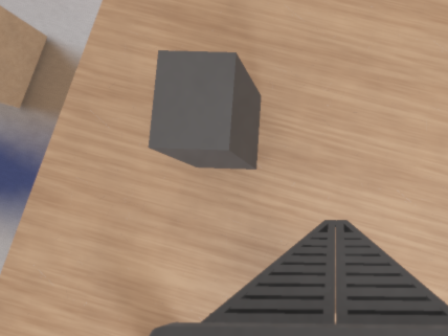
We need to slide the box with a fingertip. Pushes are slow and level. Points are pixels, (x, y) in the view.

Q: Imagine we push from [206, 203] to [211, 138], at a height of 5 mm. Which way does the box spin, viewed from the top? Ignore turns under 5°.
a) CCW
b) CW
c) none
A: b
